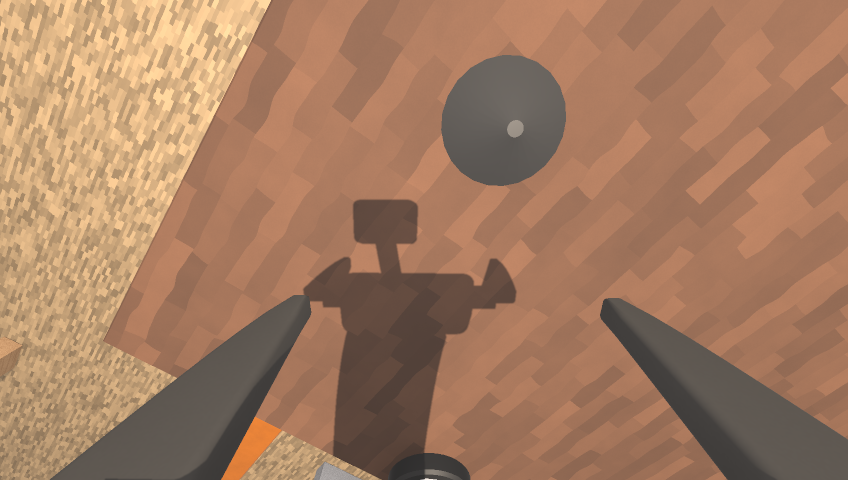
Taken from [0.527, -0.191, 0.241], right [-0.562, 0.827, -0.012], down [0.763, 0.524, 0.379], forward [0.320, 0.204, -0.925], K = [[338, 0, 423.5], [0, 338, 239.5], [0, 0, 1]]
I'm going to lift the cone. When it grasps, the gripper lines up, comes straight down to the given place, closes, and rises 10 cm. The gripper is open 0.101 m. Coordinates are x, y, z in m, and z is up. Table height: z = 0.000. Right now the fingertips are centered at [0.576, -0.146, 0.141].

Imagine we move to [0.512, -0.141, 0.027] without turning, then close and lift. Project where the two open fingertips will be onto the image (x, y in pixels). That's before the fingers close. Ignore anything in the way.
[426, 128] and [594, 129]

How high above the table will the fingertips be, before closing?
0.027 m

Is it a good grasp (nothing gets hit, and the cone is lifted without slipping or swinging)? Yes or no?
No
